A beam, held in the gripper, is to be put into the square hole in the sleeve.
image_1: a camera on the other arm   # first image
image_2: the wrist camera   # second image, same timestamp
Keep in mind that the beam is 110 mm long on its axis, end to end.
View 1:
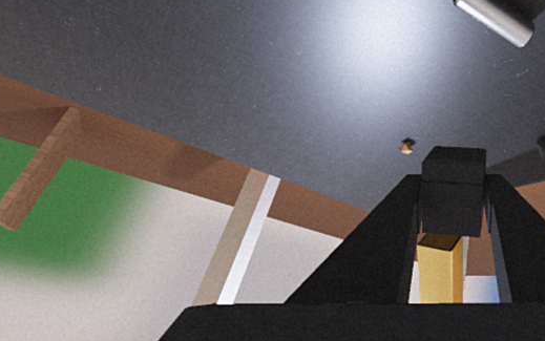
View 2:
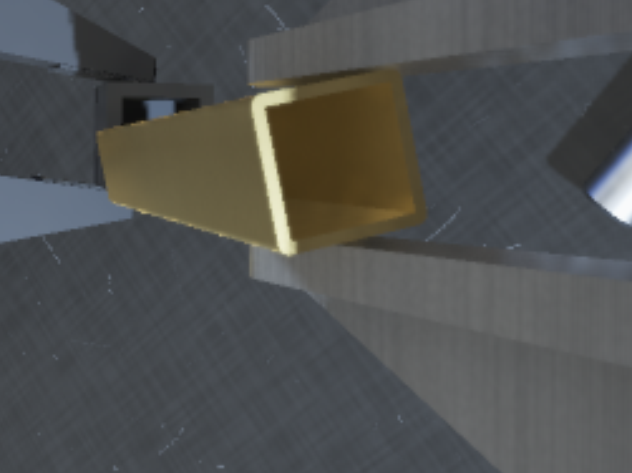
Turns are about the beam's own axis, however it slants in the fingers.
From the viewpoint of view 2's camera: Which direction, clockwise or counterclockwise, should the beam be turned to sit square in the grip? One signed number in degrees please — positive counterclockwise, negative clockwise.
-11
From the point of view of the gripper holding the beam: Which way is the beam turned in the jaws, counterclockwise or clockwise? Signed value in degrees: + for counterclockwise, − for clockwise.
11
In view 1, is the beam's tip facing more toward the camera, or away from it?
toward
